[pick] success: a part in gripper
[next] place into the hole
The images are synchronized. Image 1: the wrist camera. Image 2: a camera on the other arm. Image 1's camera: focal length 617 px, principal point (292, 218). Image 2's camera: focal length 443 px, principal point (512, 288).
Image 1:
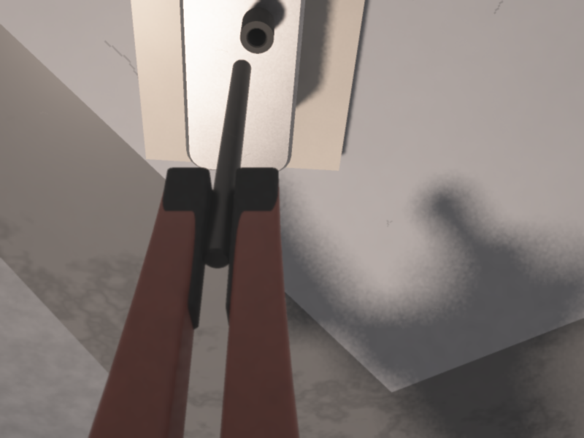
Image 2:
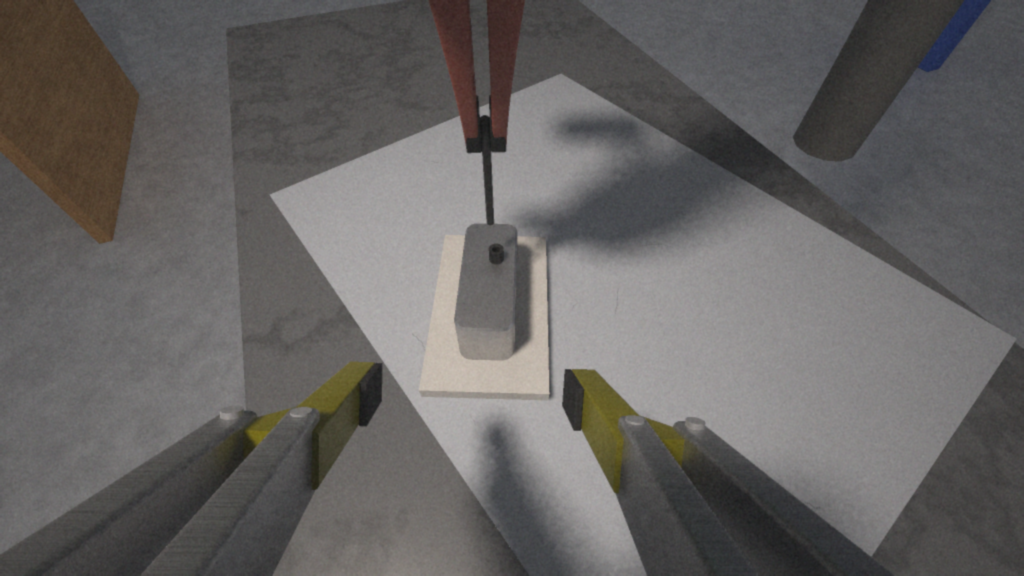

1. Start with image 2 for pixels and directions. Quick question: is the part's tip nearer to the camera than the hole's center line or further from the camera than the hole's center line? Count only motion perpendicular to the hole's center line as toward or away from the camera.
further
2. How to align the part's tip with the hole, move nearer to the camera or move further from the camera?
nearer
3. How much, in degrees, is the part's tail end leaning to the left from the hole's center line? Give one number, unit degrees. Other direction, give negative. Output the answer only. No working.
0
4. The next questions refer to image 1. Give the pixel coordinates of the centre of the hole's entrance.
(256, 37)
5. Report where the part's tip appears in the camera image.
(242, 67)
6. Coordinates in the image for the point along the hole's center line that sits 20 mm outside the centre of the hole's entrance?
(253, 70)
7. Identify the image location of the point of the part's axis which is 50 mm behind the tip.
(226, 186)
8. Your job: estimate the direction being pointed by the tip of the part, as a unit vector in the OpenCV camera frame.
[0.00, -0.65, 0.76]
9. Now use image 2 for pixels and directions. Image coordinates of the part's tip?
(490, 223)
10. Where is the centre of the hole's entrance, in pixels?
(496, 248)
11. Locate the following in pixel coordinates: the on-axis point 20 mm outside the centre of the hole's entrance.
(495, 226)
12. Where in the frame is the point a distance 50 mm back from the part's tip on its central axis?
(486, 153)
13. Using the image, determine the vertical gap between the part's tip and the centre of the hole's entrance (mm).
21 mm
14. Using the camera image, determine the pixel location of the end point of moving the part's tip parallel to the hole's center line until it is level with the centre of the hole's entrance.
(491, 247)
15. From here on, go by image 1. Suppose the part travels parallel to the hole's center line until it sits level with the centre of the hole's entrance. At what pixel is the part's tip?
(246, 32)
